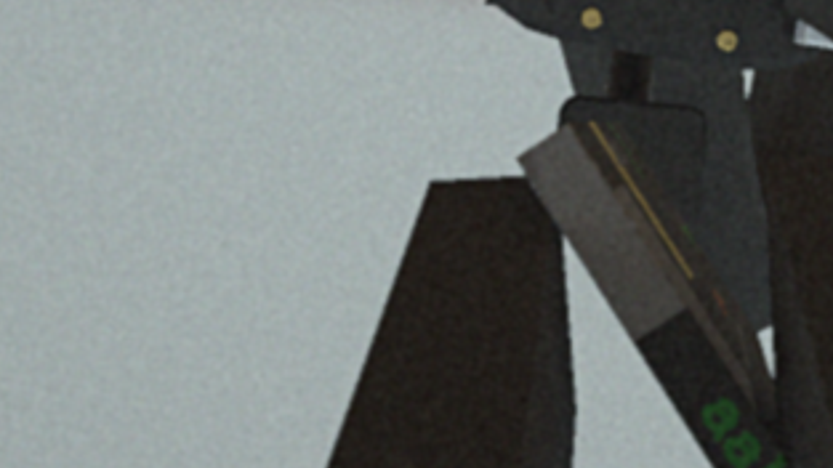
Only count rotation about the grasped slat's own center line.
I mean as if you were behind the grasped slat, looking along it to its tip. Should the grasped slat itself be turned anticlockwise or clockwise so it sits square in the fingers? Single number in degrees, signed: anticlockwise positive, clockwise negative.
-30
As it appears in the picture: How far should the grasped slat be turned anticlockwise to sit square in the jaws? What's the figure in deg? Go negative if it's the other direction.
-30
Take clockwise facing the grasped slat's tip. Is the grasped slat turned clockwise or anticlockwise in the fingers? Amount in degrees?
30° clockwise
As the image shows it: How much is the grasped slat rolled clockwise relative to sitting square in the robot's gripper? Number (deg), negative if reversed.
-30
